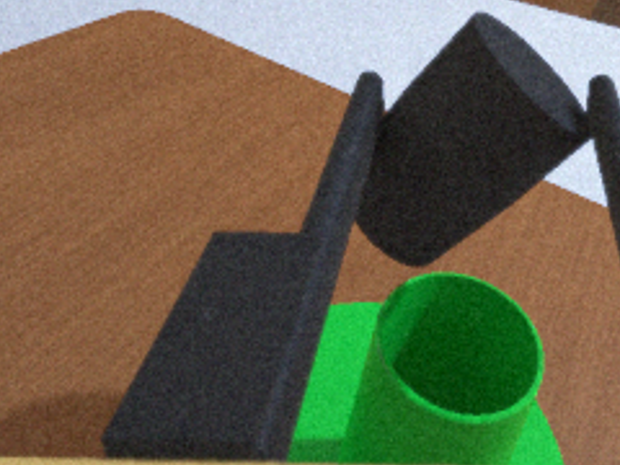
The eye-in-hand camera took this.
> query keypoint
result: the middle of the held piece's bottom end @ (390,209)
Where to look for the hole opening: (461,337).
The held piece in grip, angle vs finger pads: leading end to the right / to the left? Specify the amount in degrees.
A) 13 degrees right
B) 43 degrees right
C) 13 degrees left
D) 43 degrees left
D
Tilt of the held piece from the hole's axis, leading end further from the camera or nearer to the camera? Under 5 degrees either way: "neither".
nearer
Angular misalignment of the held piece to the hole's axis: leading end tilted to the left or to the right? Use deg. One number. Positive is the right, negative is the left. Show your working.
Leading end at (390,209)
30 mm back along its center line: (485,118)
If it were straight, that would be at (421,91)
The difference has a component of 67.9 px to the right
At about 4.8 px/mm, that's 67.9 / 4.8 = 14.1 mm
Its rear end leans asin(14.1 / 30) = 28° that way, so its leading end points to the left
Final answer: -28
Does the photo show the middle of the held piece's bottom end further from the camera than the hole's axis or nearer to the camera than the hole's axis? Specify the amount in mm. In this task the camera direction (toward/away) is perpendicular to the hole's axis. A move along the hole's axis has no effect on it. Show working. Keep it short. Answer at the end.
Leading end at (390,209), hole at (461,337)
Gap along the axis ≈ 16.8 mm
Pushed straight in, it lands at (374,269)
Its miss has a component of 37.8 px further from the camera
Scale that way ≈ 3.59 px/mm
Offset = 37.8 / 3.59 = 10.5 mm
Final answer: 10.5 mm further
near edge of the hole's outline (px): (446,410)
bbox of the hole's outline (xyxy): [381, 275, 539, 415]
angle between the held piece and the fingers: 96 degrees
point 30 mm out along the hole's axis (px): (499,223)
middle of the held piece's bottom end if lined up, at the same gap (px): (482,275)
